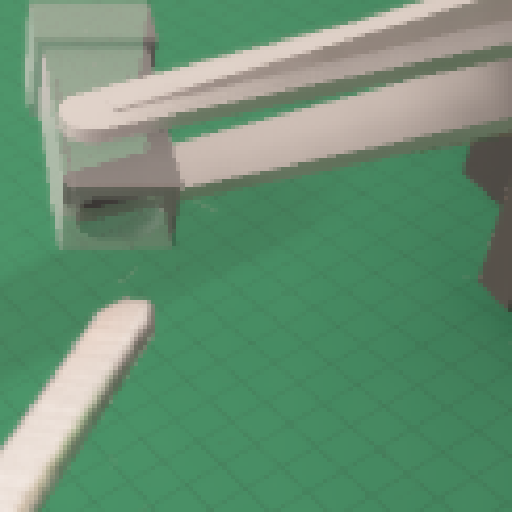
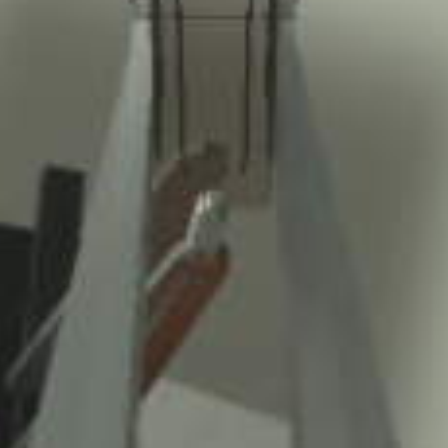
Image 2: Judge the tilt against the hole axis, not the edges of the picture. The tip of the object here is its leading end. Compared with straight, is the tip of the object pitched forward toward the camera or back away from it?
The tip is pitched forward toward the camera.
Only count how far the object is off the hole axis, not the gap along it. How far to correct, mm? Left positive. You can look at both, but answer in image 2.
-1.0 mm
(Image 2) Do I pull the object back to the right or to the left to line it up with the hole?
right
